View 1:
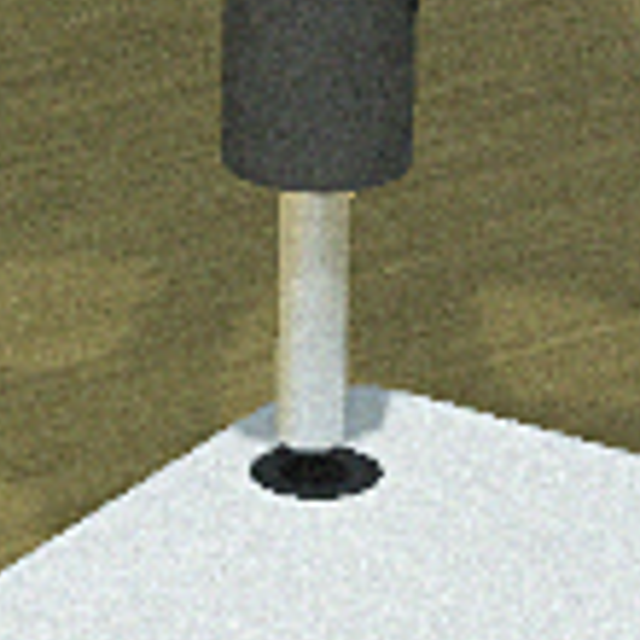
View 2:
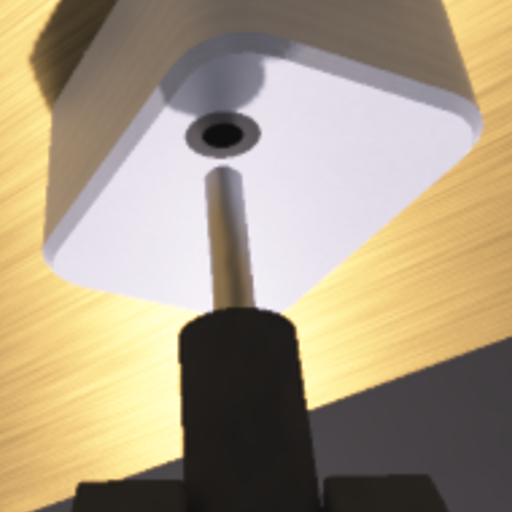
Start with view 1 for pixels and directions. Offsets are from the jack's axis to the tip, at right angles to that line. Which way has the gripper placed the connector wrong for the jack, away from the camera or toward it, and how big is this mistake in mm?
Toward the camera, 2.6 mm.
